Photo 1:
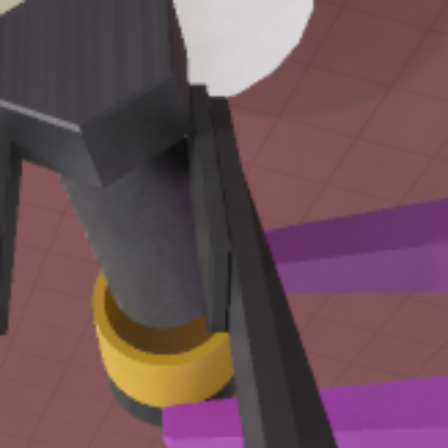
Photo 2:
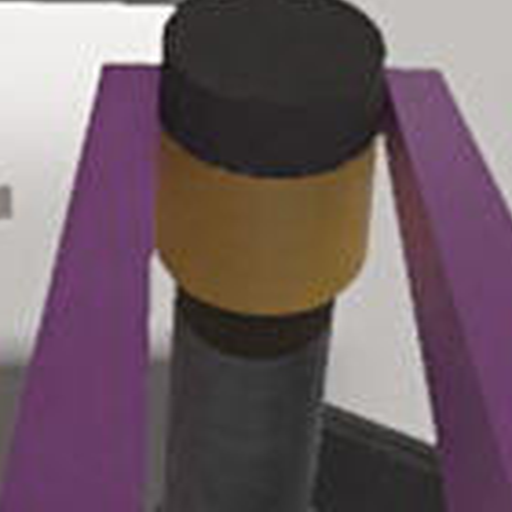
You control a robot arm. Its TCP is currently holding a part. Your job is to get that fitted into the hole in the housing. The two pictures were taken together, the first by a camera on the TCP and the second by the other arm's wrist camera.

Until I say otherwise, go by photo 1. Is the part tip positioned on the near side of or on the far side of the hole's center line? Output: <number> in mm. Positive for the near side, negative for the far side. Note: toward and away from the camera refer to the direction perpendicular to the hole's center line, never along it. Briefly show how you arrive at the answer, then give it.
Photo 1: tip at (167, 276), hole at (166, 298)
Photo 2: tip at (255, 287), hole at (260, 232)
Let g be the gap along the axis, d the offset away from photo 1's camera, and s the offset to the right in photo 1
s ≈ 0.5 mm
In photo 1 it looks 3.4 mm out along the axis: 0.48 g + 0.88 d = 3.4
In photo 2 it looks 5.6 mm out along the axis: 0.78 g + 0.03 d + 0.63 s = 5.6
Solving: g = 6.8 mm, d = 0.2 mm
So: -0.2

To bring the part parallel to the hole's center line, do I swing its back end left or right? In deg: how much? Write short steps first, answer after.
Tip at (167, 276)
50 mm back along its center line: (93, 81)
If it were straight, that would be at (146, 76)
The difference has a component of 52.7 px left
At about 8.03 px/mm, that's 52.7 / 8.03 = 6.6 mm
Its back end leans asin(6.6 / 50) = 8° that way, so its tip points right
So: 8 deg right
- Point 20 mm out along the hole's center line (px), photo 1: (159, 232)
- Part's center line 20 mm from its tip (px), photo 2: (243, 416)
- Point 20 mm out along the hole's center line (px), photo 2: (249, 384)
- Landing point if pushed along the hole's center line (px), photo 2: (258, 235)
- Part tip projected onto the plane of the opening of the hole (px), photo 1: (169, 297)

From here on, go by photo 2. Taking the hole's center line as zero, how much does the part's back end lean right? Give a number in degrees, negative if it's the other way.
-1
